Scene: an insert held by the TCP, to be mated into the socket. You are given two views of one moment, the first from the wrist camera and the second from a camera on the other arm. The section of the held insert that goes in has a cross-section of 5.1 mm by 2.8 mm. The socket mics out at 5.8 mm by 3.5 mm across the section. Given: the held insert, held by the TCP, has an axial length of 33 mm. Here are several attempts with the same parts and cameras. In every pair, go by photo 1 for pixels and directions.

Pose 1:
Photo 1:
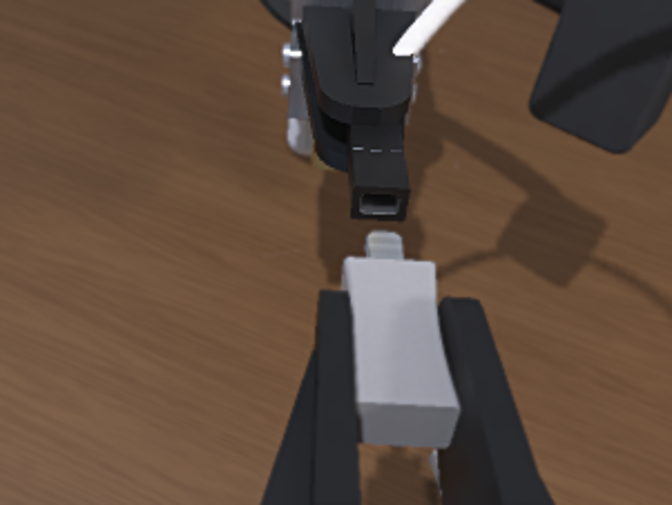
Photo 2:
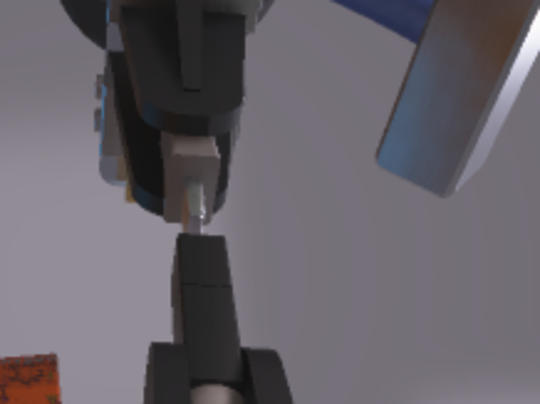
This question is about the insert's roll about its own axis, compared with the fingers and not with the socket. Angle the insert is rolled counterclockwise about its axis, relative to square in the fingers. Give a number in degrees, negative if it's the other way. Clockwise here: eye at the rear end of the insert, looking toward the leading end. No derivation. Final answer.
0

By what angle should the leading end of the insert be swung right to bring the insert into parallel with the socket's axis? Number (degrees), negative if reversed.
0

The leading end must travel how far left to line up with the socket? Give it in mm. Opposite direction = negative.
0.0

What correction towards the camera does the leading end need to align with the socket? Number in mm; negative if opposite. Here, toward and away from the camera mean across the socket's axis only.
0.0
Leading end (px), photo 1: (382, 236)

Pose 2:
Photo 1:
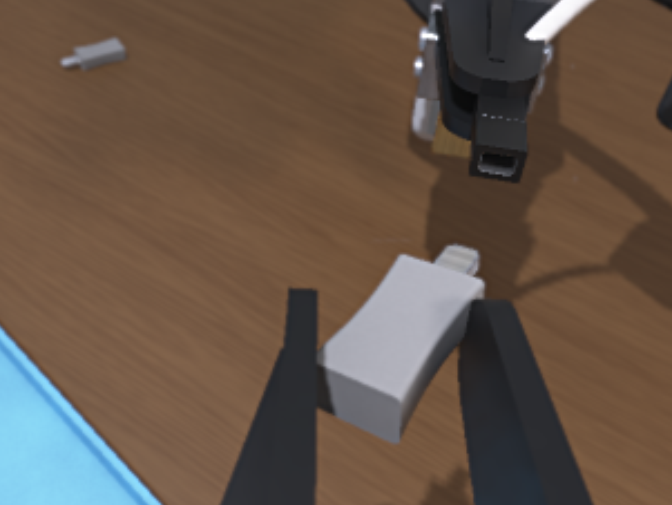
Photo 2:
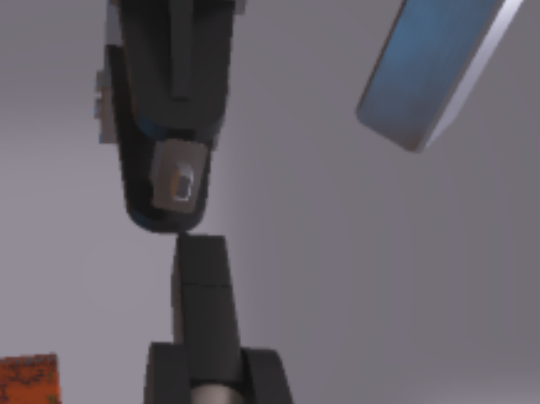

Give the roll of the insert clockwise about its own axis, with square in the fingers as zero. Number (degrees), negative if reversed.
-7

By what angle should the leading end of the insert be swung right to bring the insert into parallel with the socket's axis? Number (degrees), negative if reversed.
-20

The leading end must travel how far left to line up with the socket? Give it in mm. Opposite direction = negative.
-4.3
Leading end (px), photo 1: (465, 253)

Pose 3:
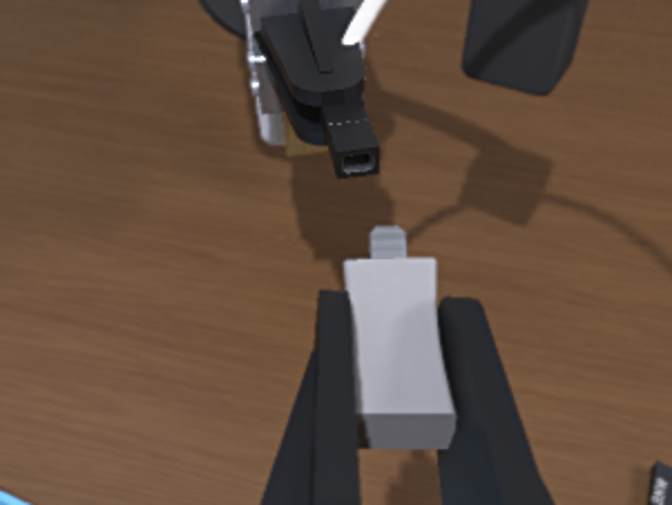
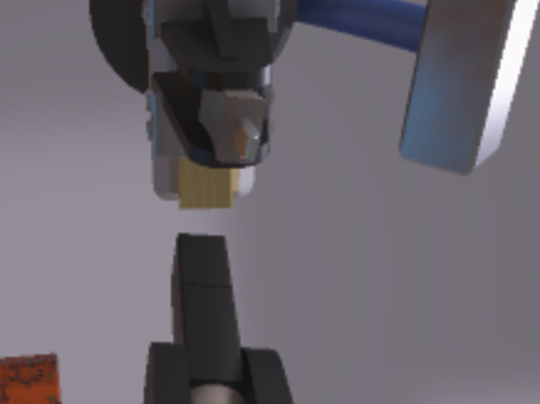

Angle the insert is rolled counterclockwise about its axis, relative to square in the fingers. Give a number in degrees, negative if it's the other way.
+8

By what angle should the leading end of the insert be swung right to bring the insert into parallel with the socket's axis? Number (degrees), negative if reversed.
-11

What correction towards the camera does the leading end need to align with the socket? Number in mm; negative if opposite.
-11.9
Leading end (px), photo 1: (386, 231)
